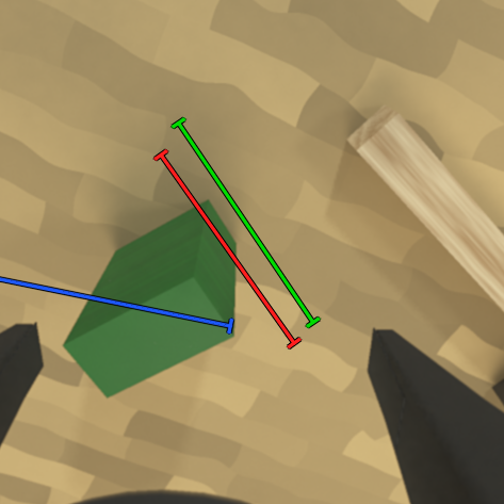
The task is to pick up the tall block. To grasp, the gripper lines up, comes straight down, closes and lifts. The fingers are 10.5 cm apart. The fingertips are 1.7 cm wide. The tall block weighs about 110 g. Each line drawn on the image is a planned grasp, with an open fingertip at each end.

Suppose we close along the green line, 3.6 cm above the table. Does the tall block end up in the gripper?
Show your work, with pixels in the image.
Open fingertips: (178, 123) and (313, 322)
Way in: clear.
Between the pads: nothing. They close 0.8 cm to the side of it.
Answer: No
